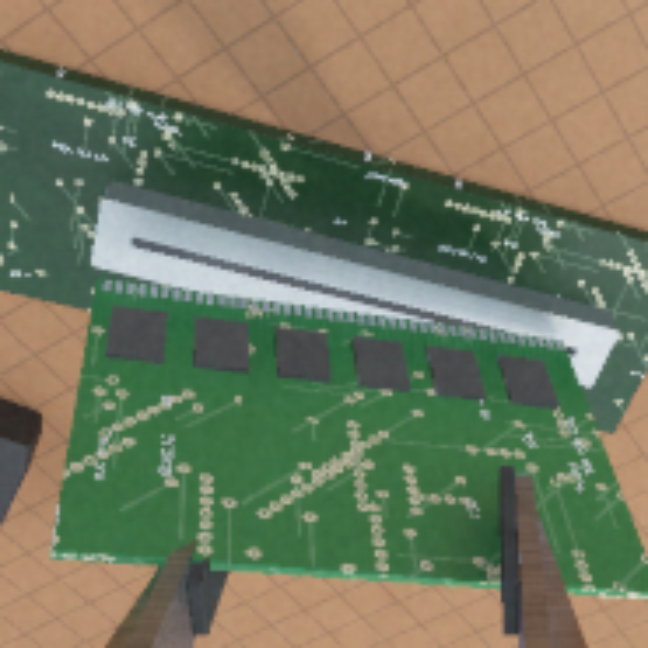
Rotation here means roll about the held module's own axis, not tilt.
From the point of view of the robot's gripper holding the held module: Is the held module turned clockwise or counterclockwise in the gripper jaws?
clockwise
